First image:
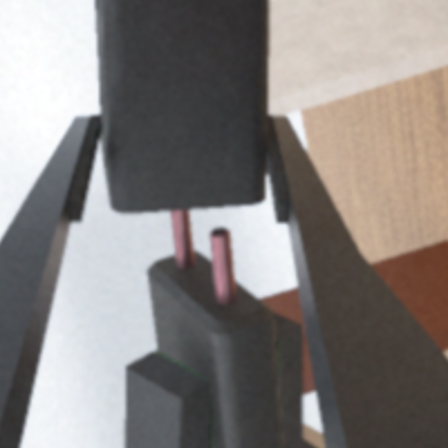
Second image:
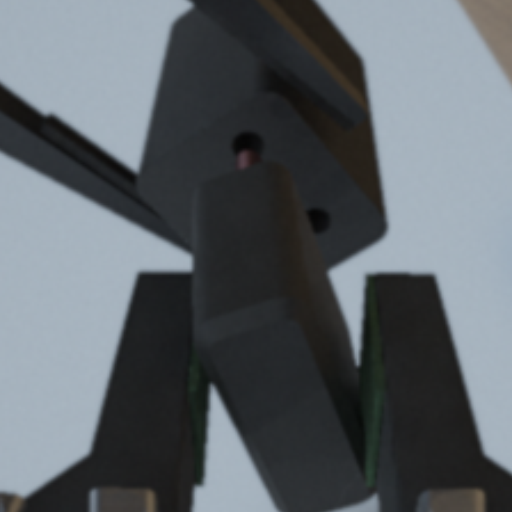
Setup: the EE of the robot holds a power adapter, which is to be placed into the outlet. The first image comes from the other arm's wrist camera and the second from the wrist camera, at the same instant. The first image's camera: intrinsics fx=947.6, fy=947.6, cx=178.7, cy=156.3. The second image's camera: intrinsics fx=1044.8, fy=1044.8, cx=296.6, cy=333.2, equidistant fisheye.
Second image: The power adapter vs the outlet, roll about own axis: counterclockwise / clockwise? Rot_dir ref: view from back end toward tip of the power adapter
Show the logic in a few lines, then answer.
Across its tip, its midline runs from (256,213) to (280,205)
Matched to the outlet, that would run from (257,216) to (278,202)
So it's rolled about 19° clockwise
Answer: clockwise
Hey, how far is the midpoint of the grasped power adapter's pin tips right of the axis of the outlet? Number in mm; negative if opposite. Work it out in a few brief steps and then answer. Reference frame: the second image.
Tip at (268,209), outlet at (282,184)
Gap along the axis ≈ 7.8 mm
Pushed straight in, it lands at (268,183)
Its miss has a component of 14.0 px left
Scale that way ≈ 5.9 px/mm
Offset = 14.0 / 5.9 = 2.4 mm
Answer: -2.4
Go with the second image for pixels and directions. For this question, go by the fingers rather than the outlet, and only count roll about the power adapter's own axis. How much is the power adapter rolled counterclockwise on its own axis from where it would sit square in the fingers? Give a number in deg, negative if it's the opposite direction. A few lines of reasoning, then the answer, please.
Across its tip, its midline runs from (256,213) to (280,205)
Square in the fingers, that would run from (255,209) to (280,208)
So it's rolled about 19° counterclockwise
Answer: 19
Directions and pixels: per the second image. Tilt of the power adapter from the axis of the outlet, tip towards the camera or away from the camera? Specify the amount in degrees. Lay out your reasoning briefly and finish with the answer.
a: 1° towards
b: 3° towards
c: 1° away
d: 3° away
Tip at (268,209)
50 mm back along its center line: (292,414)
If it were straight, that would be at (263,431)
The difference has a component of 15.5 px towards the camera
At about 5.56 px/mm, that's 15.5 / 5.56 = 2.8 mm
Its back end leans asin(2.8 / 50) = 3° that way, so its tip points away from the camera
Answer: d
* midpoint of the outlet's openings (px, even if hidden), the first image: (205,176)
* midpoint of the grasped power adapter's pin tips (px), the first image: (198,214)
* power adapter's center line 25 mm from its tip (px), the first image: (209,317)
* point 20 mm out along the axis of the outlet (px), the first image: (205,262)
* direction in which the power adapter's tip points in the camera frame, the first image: [-0.11, -0.93, -0.36]
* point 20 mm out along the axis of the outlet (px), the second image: (282,254)
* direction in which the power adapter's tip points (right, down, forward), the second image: [-0.08, -0.61, 0.79]
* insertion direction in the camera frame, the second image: [-0.01, -0.65, 0.76]
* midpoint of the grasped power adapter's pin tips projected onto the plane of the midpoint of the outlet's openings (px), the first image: (197,180)
